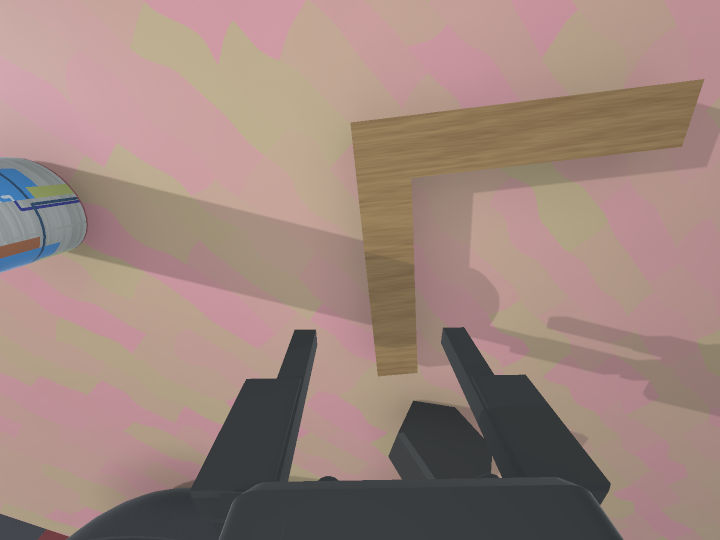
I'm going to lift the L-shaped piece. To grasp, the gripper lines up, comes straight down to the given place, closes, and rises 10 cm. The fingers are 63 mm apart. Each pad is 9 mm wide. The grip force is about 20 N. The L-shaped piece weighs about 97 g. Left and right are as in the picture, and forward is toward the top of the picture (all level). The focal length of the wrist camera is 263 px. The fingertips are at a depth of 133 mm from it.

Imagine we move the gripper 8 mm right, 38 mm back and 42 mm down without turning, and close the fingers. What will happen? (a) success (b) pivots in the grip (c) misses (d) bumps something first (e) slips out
a

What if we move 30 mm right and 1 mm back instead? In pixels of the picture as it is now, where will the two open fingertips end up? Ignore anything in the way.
[375, 336] and [499, 334]

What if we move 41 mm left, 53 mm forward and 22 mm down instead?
[234, 223] and [359, 221]

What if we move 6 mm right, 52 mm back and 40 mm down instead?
[338, 360] and [425, 359]

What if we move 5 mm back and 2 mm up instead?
[317, 345] and [441, 343]

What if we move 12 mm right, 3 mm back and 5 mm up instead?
[339, 346] and [466, 344]

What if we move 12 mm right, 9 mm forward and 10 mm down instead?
[341, 310] and [460, 308]
